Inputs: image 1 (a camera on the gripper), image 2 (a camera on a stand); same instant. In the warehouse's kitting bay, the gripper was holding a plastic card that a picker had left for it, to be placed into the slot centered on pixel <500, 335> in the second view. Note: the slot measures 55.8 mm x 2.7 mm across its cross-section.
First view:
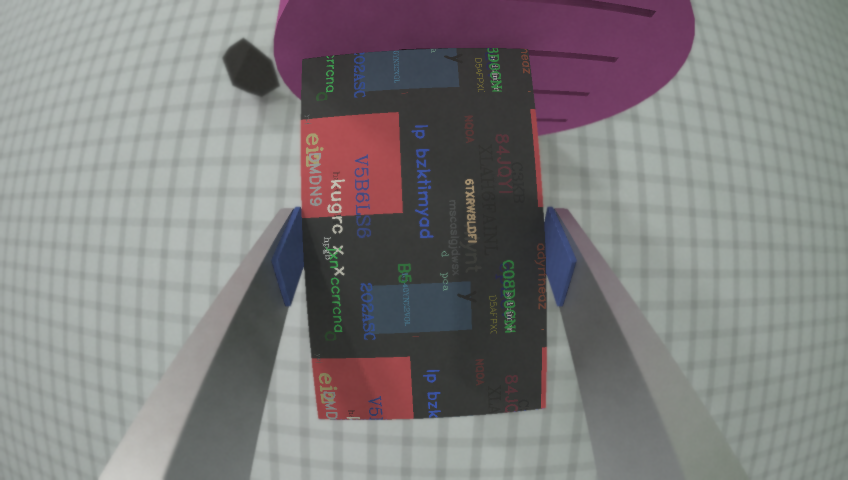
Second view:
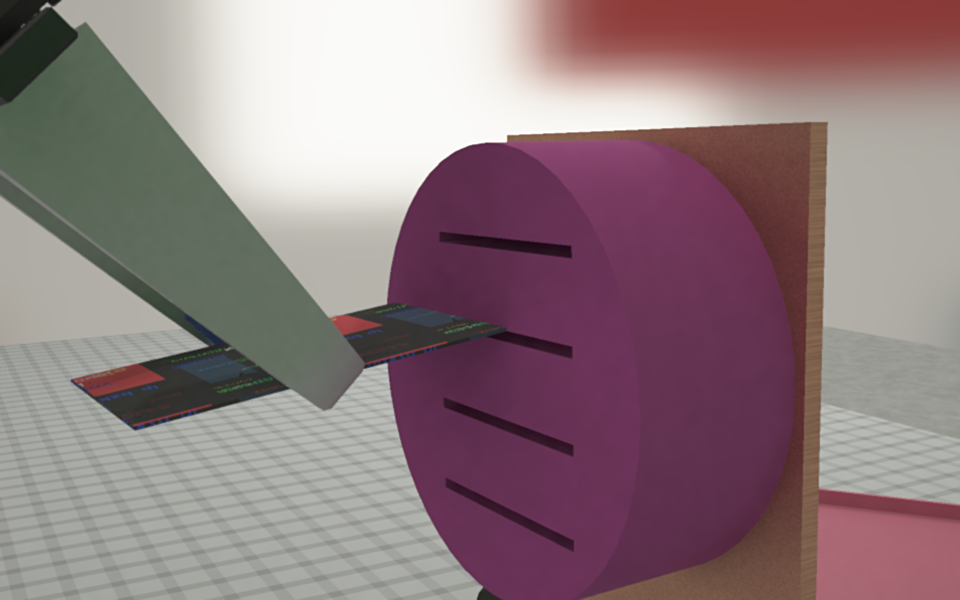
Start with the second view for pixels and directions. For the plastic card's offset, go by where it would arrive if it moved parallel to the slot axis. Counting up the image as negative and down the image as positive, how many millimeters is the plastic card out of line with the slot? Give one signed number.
-6 mm

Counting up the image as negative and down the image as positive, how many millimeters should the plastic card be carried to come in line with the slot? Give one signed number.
+6 mm

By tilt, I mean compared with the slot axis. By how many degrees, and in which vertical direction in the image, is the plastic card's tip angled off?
6.8° up

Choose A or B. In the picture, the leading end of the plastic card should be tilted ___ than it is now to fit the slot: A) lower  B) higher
A

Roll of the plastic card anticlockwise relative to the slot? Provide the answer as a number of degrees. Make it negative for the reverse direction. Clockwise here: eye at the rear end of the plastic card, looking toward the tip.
0.0

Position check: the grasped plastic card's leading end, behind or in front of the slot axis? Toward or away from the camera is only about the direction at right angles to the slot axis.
Behind

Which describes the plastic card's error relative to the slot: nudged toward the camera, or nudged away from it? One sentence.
It's nudged away from the camera.
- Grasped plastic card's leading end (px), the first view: (415, 49)
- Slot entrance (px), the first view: (514, 52)
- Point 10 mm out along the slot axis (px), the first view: (519, 87)
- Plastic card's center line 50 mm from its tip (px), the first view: (425, 264)
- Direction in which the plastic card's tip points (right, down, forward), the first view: [-0.05, -1.00, 0.00]
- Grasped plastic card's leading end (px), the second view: (446, 315)
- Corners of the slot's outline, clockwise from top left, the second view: (441, 315), (572, 346), (572, 359), (441, 325)
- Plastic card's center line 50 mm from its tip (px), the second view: (259, 362)
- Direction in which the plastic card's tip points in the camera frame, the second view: [0.83, -0.21, 0.51]
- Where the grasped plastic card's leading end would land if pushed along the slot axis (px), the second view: (448, 315)
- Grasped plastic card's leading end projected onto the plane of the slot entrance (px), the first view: (415, 47)

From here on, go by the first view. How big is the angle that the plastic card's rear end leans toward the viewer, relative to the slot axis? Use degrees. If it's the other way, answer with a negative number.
-6.8
